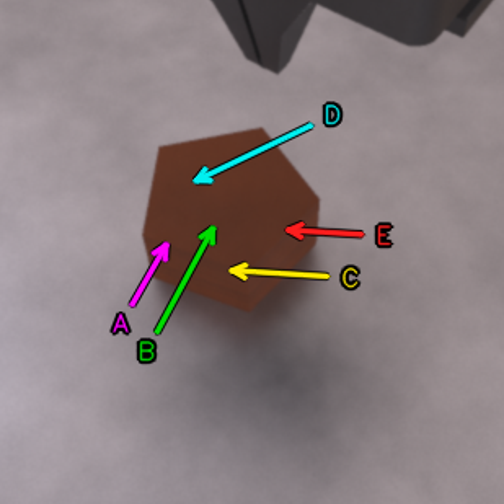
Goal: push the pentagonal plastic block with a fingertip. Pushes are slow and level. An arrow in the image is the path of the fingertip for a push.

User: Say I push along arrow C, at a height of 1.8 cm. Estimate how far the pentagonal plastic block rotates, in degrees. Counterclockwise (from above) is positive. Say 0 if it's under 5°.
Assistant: -25
